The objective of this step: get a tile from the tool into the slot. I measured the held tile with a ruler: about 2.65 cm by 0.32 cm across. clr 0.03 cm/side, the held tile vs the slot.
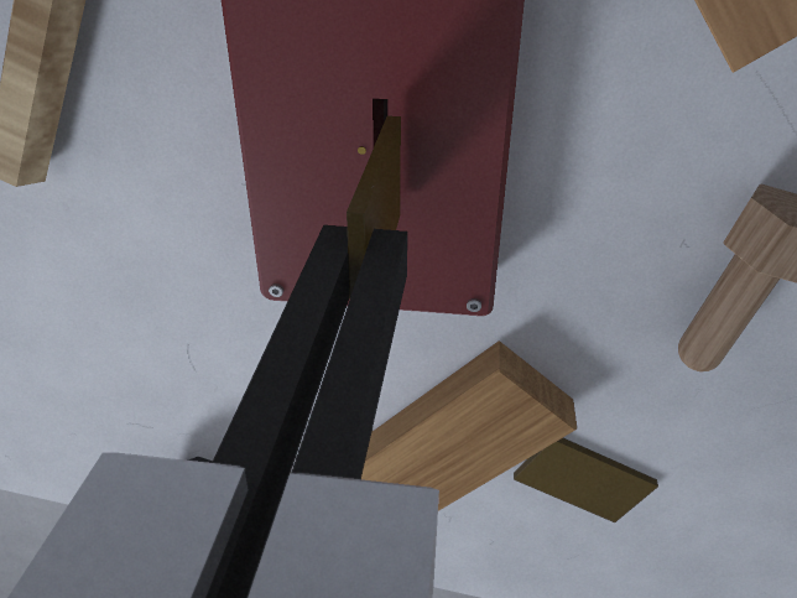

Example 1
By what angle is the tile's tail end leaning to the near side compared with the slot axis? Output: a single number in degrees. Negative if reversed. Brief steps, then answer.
If it were straight, the tile would be seen about 28° from end-on
It's seen about 27° from end-on
Its tail end leans 28 - 27 = 1° to the near side, so its tip points to the far side
=> 1
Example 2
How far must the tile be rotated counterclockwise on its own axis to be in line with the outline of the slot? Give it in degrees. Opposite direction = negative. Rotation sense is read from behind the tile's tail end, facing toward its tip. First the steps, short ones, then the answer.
Across its tip, its midline runs from [387, 167] to [400, 168]
Matched to the slot, that would run from [387, 167] to [400, 168]
So it's rolled about 0°
=> 0
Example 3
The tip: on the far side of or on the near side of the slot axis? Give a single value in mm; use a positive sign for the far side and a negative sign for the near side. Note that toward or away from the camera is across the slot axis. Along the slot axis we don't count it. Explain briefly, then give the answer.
Tip at [394, 167], slot at [380, 151]
Gap along the axis ≈ 3.9 mm
Pushed straight in, it lands at [396, 160]
Its miss has a component of 4.5 px to the far side
Scale that way ≈ 3.64 px/mm
Offset = 4.5 / 3.64 = 1.2 mm
=> 1.2
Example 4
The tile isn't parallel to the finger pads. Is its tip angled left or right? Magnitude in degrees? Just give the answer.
0°
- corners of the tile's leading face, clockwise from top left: [387, 115], [401, 116], [400, 215], [387, 214]
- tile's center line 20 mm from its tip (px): [380, 207]
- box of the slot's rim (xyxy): [372, 98, 388, 199]
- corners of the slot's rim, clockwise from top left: [372, 98], [388, 99], [388, 199], [374, 198]
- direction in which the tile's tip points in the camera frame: [0.11, -0.51, 0.86]
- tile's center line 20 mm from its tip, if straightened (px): [382, 209]
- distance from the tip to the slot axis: 4.4 mm
